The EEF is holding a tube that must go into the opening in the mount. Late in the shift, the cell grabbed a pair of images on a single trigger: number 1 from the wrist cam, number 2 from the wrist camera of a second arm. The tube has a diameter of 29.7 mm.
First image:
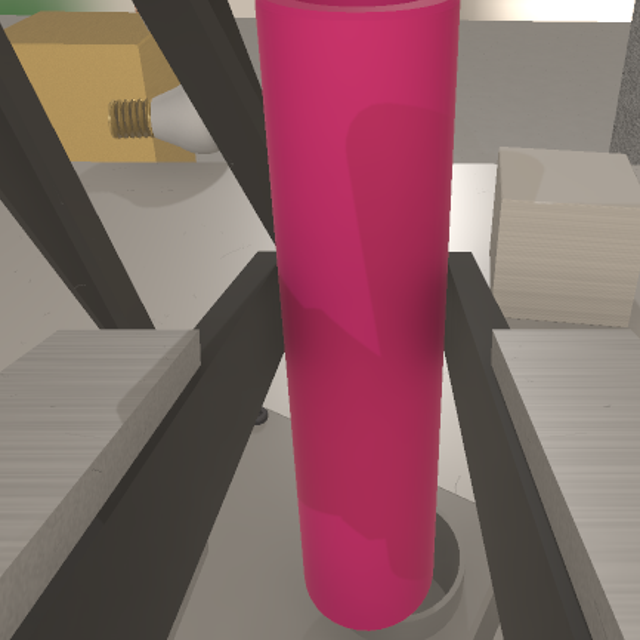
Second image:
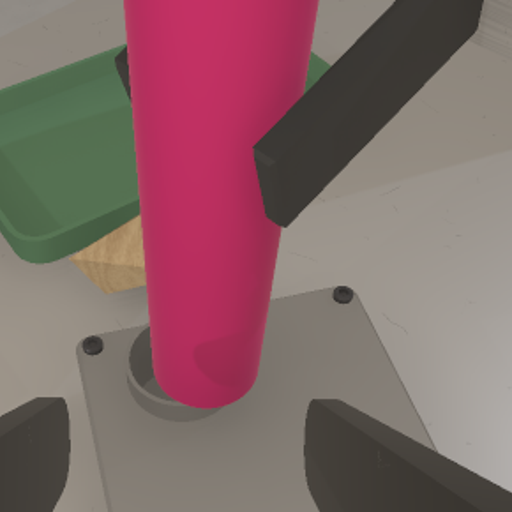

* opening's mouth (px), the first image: (396, 552)
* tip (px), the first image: (368, 565)
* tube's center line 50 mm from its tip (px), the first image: (365, 401)
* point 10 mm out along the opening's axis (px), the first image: (396, 524)
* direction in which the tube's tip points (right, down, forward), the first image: [-0.01, 0.89, 0.46]
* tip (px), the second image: (205, 363)
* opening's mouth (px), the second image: (181, 357)
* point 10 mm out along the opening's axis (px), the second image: (181, 335)
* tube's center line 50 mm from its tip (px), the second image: (211, 226)
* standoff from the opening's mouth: 0.3 mm
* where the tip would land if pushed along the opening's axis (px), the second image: (205, 364)
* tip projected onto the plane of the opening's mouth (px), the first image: (368, 565)
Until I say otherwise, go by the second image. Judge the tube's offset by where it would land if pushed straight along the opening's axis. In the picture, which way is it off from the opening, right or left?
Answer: right
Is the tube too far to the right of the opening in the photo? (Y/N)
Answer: Y
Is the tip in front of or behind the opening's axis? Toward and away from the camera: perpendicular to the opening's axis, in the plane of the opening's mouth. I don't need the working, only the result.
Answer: in front
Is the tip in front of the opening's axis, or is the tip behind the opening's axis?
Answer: in front
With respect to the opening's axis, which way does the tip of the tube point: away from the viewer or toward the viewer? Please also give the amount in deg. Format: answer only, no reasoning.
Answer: 0 degrees
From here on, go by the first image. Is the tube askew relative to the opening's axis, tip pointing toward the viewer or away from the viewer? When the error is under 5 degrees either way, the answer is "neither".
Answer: neither
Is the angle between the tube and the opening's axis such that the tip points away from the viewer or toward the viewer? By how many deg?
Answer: 0 degrees
